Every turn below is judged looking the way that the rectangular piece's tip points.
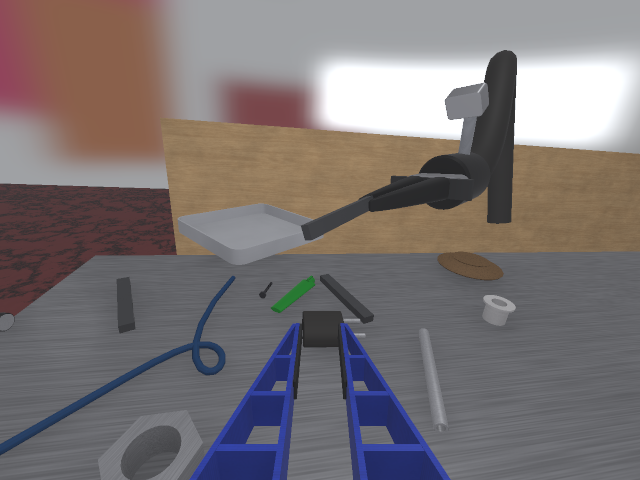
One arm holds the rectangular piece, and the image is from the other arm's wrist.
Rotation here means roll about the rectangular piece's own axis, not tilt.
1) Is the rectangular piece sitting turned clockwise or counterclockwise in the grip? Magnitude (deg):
Clockwise, 13 degrees
